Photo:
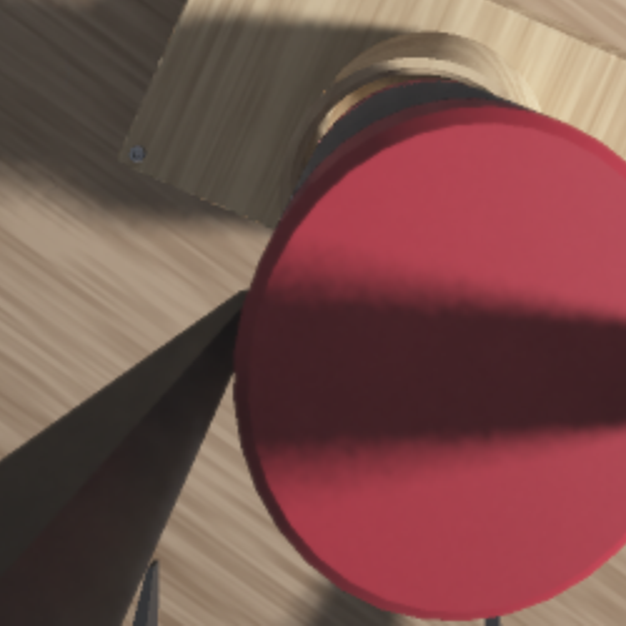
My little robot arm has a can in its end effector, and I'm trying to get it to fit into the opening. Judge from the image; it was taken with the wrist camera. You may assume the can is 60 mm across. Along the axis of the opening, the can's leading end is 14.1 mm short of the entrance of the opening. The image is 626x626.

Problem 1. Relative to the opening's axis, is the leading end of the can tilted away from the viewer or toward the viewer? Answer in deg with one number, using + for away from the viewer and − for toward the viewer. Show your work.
Leading end at (426, 205)
50 mm back along its center line: (443, 252)
If it were straight, that would be at (398, 310)
The difference has a component of 63.3 px toward the viewer
At about 5.36 px/mm, that's 63.3 / 5.36 = 11.8 mm
Its rear end leans asin(11.8 / 50) = 14° that way, so its leading end points away from the viewer
So: 14
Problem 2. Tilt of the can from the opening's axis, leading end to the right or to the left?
Left
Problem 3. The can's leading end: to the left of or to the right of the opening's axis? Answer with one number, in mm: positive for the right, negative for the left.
3.3
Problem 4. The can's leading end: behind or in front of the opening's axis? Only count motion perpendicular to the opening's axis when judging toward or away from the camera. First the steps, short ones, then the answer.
Leading end at (426, 205), opening at (415, 193)
Gap along the axis ≈ 14.1 mm
Pushed straight in, it lands at (431, 184)
Its miss has a component of 12.9 px toward the viewer
Scale that way ≈ 3.88 px/mm
Offset = 12.9 / 3.88 = 3.3 mm
So: In front
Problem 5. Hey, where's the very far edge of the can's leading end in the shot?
(394, 328)
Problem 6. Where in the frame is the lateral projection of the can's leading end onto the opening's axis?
(409, 215)
